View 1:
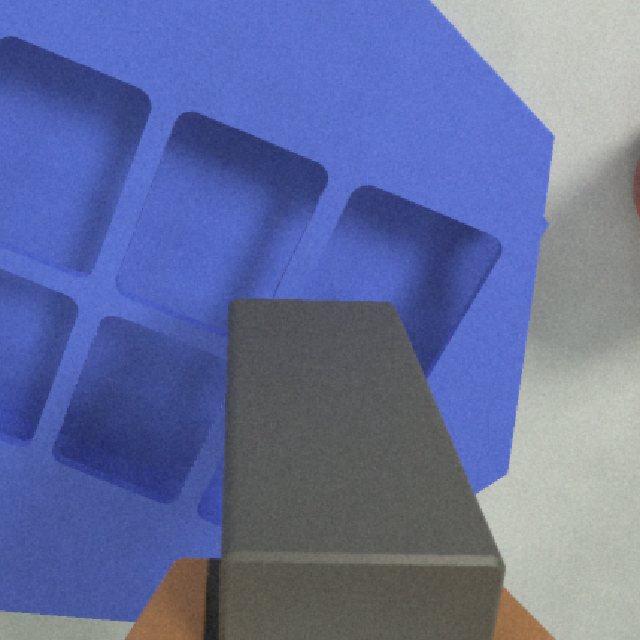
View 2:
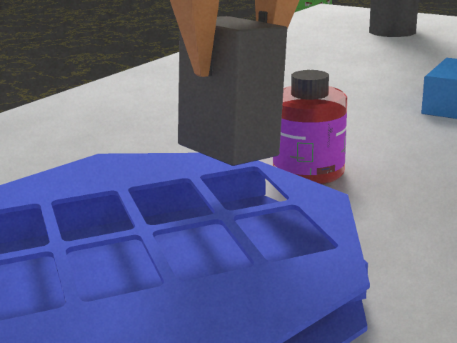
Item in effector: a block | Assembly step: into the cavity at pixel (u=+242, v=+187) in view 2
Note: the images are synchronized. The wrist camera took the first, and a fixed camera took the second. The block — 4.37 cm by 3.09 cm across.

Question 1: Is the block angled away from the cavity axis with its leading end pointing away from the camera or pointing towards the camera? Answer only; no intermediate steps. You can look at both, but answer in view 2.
Towards

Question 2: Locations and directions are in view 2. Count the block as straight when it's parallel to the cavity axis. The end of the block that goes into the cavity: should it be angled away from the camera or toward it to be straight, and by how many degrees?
Away from the camera, 5°

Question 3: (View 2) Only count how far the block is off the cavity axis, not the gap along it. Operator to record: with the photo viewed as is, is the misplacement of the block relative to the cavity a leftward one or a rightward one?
Leftward

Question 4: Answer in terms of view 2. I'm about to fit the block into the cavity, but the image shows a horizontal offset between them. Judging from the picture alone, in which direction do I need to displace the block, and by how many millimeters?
Right, 7.3 mm.

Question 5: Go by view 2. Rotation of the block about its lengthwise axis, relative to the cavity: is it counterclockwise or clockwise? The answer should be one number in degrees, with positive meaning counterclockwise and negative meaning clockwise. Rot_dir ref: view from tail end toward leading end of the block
+20

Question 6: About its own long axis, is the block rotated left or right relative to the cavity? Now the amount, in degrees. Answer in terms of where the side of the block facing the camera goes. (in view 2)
Right, 20°

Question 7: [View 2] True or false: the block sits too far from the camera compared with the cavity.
False

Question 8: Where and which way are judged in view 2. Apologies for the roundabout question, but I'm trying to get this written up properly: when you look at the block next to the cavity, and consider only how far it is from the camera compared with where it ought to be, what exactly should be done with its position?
Move it farther from the camera

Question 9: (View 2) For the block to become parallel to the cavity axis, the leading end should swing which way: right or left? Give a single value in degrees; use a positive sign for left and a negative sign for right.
-4

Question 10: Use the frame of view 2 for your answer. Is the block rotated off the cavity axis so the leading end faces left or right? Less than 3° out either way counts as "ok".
Left
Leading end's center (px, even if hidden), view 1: (306, 399)
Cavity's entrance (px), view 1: (384, 301)
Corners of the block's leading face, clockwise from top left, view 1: (232, 299), (392, 303), (373, 489), (228, 487)
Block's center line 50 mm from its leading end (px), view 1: (338, 618)
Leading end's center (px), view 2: (227, 149)
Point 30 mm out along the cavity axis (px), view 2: (241, 134)
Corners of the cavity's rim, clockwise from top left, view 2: (198, 175), (256, 165), (291, 199), (227, 211)
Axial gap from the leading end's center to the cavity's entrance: 28.1 mm
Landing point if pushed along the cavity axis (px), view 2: (229, 200)
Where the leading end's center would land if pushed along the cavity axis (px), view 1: (309, 327)

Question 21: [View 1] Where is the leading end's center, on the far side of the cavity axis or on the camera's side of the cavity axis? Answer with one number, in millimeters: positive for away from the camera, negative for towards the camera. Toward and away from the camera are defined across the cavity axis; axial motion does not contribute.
+5.9
